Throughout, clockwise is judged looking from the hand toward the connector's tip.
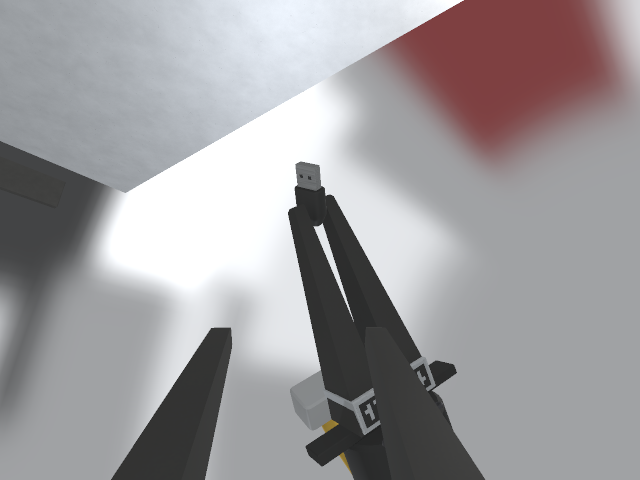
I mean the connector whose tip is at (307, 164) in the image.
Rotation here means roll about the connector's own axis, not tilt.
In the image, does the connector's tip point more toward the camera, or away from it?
Toward

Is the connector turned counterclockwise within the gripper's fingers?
No
